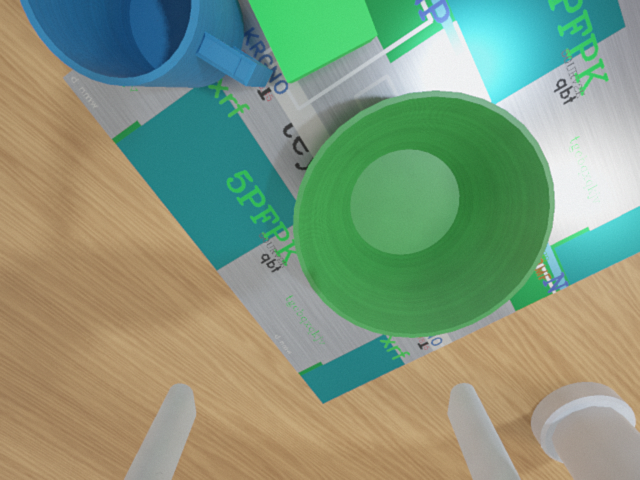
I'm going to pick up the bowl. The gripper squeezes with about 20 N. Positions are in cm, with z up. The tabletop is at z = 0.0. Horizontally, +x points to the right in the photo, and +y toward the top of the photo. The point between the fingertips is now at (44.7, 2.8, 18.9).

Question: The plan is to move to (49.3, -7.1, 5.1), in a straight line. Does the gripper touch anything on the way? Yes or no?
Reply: No

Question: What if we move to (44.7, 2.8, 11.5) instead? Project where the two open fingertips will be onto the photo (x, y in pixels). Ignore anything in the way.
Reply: (237, 298) and (406, 297)

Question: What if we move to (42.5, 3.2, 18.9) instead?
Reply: (131, 393) and (387, 393)

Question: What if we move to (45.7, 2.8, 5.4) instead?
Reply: (269, 253) and (402, 253)

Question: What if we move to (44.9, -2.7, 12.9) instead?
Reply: (243, 395) and (407, 395)
